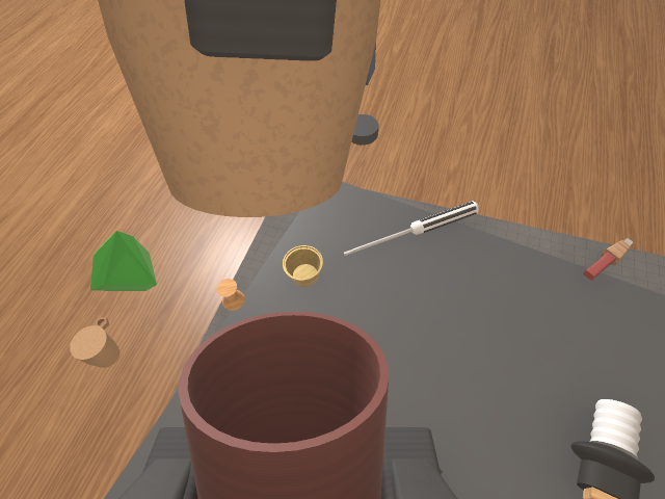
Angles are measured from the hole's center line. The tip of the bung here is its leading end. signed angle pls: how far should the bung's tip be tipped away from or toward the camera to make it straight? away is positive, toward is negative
-8°
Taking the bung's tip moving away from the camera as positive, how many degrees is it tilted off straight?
8°
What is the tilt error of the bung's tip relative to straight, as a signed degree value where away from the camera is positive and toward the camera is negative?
+8°
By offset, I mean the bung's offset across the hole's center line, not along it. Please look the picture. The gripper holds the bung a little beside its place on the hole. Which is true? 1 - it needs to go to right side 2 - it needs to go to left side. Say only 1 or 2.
1
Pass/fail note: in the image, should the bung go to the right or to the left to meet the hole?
To the right
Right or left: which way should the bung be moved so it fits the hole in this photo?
right
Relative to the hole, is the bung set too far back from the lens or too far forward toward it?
Too far back from the lens, 2.8 mm.
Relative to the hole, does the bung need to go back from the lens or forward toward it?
Forward toward the lens, 2.8 mm.
